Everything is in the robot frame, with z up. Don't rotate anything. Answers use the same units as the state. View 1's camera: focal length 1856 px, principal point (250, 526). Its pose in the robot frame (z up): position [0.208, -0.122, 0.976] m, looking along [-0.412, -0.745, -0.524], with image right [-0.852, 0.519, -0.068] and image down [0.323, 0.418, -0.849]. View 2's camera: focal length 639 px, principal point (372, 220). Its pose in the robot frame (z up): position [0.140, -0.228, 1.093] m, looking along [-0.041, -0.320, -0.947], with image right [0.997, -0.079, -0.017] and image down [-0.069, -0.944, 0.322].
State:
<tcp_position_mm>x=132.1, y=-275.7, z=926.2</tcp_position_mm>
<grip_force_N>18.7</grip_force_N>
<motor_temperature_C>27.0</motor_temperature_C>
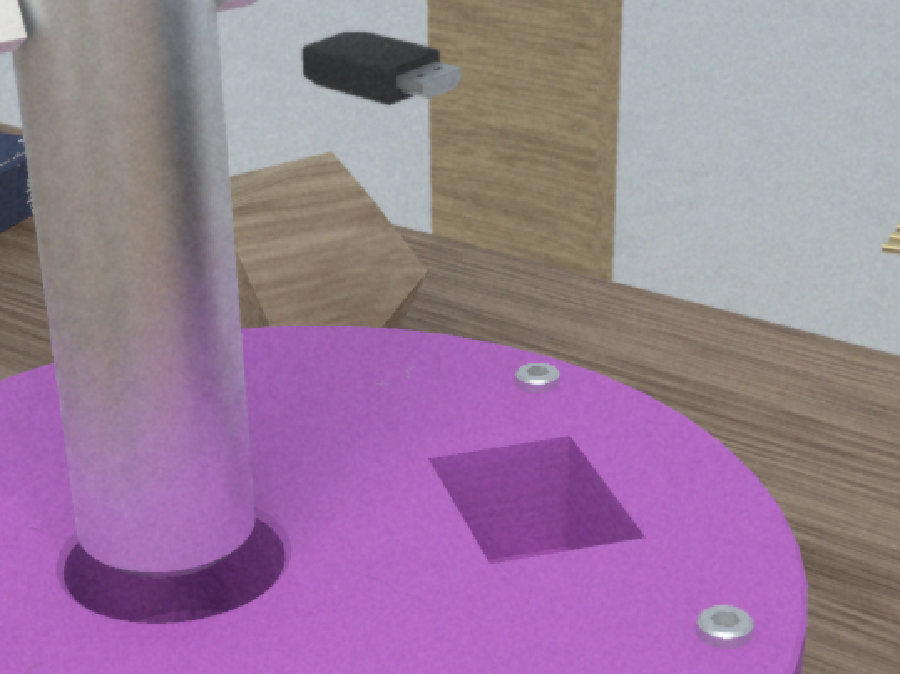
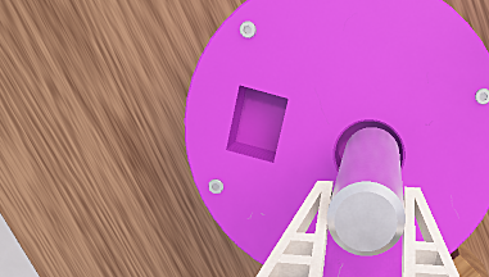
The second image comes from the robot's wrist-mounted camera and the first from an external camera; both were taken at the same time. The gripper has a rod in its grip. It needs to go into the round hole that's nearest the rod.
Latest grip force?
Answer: 18.7 N

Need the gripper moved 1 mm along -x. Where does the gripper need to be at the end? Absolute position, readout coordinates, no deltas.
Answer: x=131.1, y=-275.7, z=926.2
